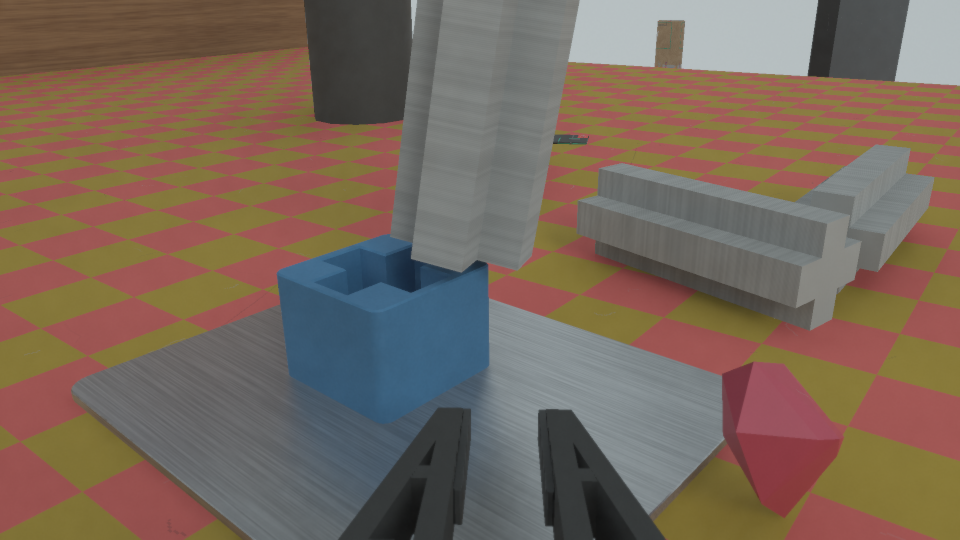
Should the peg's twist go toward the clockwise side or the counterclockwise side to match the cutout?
clockwise
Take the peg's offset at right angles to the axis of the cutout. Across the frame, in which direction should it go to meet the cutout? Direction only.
left
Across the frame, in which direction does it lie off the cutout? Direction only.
right
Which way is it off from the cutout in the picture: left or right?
Right
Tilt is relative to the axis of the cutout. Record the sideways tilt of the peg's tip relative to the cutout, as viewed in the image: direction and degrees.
Left, 9°
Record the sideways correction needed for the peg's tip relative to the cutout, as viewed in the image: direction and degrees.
Right, 9°
